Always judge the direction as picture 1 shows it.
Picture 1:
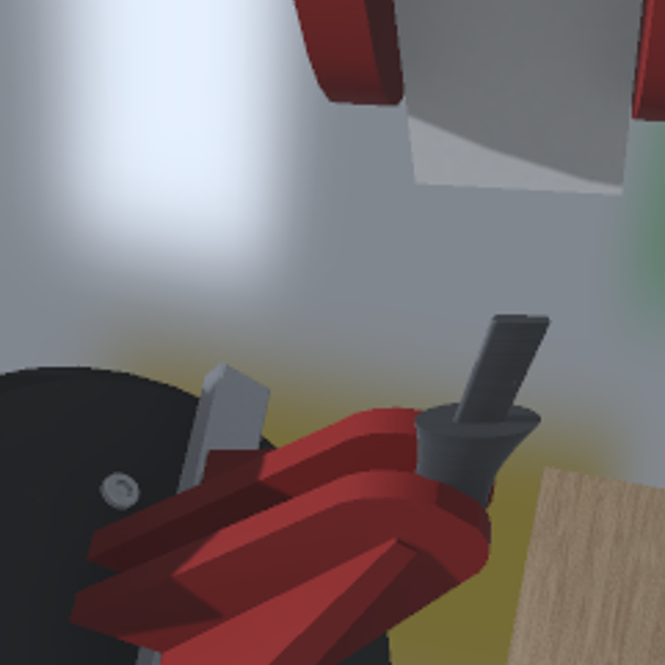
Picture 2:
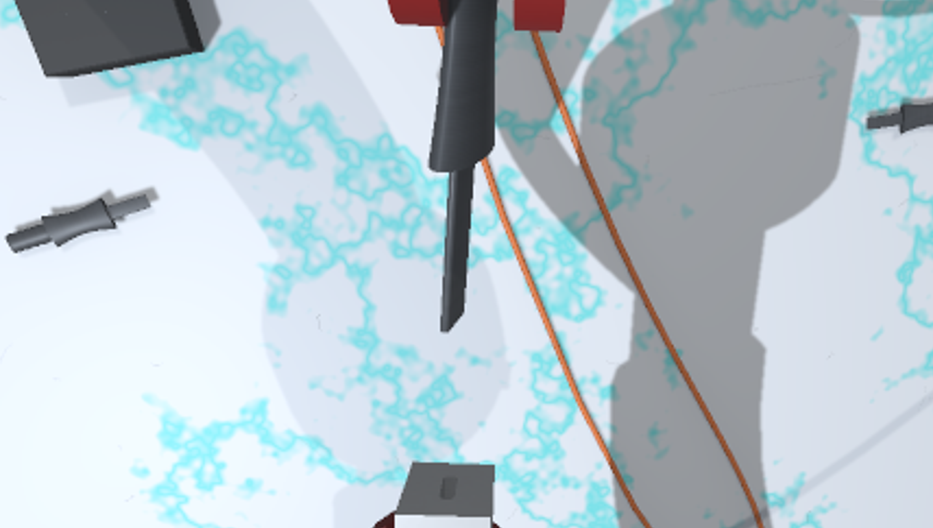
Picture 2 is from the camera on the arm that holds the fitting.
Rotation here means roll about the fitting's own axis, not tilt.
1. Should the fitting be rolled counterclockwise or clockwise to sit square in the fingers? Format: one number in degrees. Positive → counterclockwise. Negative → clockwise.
-15
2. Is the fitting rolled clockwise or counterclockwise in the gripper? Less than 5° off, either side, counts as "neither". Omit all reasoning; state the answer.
counterclockwise
